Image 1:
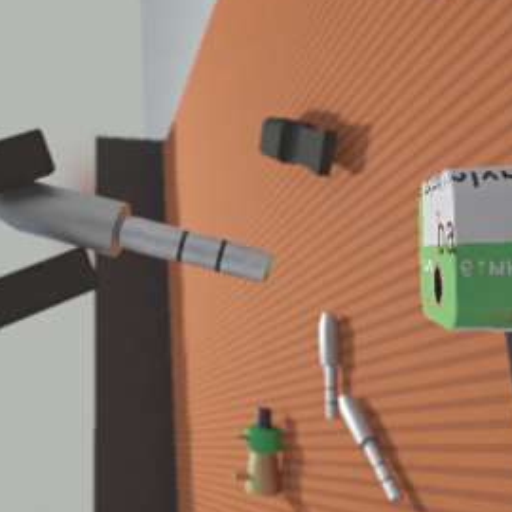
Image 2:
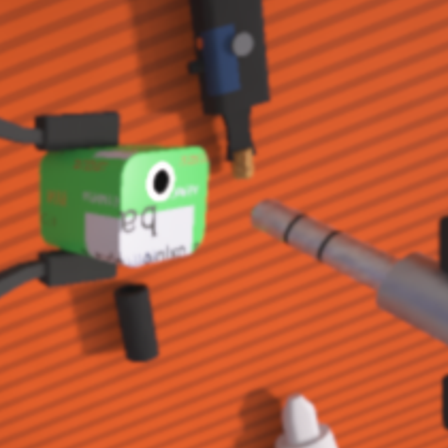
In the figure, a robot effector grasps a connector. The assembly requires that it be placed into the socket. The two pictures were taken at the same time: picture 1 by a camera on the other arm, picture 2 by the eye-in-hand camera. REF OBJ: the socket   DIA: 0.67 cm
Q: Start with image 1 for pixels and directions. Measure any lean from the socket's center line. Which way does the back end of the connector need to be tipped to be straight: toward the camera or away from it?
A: The back end needs to be tipped away from the camera.
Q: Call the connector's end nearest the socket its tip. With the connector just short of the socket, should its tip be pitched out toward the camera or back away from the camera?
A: Out toward the camera
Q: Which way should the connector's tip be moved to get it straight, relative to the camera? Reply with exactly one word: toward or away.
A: toward
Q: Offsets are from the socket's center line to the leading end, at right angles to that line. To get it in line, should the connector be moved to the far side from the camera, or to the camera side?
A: To the far side from the camera, 3.2 mm.
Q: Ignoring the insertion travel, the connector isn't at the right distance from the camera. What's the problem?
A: It's too close to the camera.
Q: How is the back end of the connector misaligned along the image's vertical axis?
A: Tilted up
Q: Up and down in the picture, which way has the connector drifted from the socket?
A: Up
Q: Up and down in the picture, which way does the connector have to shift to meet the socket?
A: Down
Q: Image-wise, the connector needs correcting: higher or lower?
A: Lower
